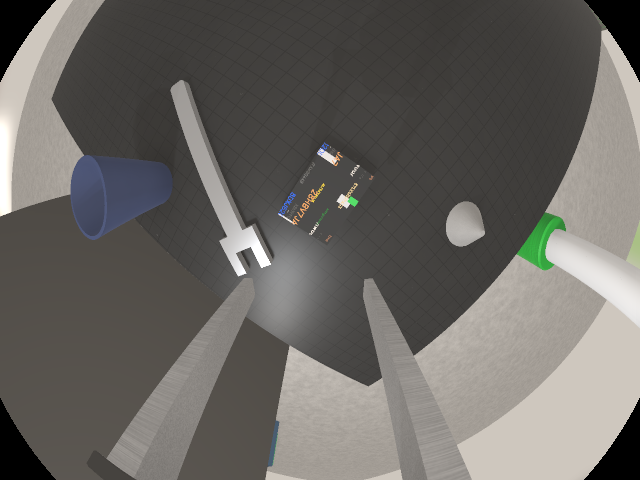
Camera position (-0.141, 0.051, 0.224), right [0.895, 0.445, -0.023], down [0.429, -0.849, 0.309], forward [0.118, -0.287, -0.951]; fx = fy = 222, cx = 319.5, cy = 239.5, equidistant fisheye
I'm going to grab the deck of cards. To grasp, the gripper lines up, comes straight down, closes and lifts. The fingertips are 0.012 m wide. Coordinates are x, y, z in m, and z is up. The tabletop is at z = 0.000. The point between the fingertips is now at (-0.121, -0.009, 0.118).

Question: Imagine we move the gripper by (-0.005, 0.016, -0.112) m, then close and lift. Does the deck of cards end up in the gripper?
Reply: No.

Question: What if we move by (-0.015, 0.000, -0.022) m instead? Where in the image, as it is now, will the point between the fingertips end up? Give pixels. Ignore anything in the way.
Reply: (288, 260)

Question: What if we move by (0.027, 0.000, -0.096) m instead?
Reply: (339, 248)

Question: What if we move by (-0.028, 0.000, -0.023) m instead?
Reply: (271, 251)

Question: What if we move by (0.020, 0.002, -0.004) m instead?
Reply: (341, 295)

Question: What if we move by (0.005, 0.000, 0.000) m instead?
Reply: (315, 291)

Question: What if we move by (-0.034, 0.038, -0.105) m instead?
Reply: (300, 184)

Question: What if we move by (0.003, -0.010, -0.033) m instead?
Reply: (309, 276)

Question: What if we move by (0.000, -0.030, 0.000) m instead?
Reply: (286, 324)
